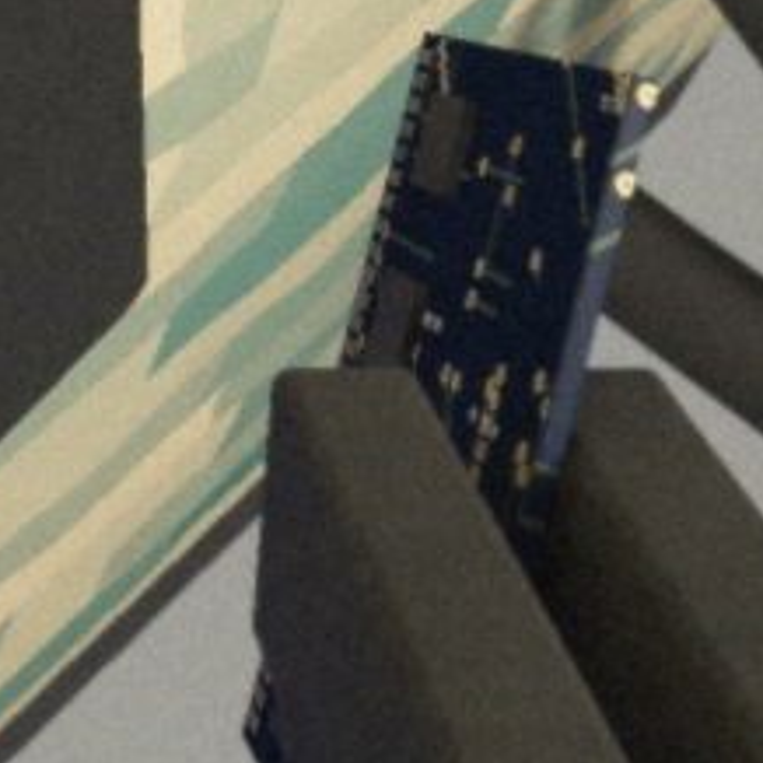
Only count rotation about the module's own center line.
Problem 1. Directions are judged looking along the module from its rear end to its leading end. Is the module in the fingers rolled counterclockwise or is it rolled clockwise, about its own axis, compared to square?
Clockwise

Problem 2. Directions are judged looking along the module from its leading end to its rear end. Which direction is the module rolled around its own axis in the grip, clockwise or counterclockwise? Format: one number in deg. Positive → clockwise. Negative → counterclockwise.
-16.2

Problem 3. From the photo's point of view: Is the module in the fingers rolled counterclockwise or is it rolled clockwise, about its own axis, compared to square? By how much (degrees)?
Clockwise, 16.2°

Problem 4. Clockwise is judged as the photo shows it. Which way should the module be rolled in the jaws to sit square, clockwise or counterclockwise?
Counterclockwise

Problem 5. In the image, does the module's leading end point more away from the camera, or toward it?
Away
